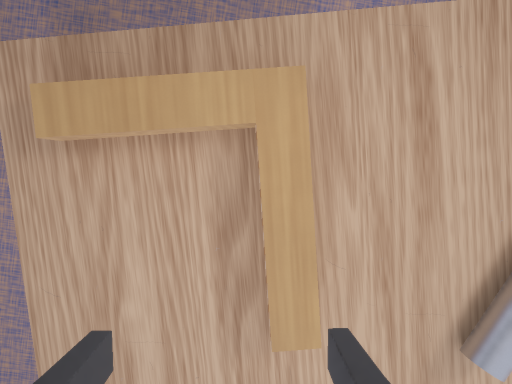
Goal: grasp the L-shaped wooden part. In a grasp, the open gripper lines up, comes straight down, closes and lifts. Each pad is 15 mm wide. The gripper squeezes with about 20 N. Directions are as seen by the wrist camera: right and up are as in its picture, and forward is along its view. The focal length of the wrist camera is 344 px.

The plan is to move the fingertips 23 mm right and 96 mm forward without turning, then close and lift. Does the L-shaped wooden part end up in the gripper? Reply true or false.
true

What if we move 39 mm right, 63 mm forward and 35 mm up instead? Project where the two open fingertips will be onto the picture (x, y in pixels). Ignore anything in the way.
(237, 229) and (377, 228)

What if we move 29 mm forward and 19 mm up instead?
(141, 274) and (313, 273)

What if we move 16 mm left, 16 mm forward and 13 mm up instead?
(89, 298) and (278, 296)

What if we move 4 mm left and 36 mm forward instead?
(137, 313) and (302, 312)

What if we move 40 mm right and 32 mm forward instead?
(235, 316) and (403, 315)

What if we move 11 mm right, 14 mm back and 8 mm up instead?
(128, 346) and (371, 343)

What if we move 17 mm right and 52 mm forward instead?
(191, 302) and (340, 301)
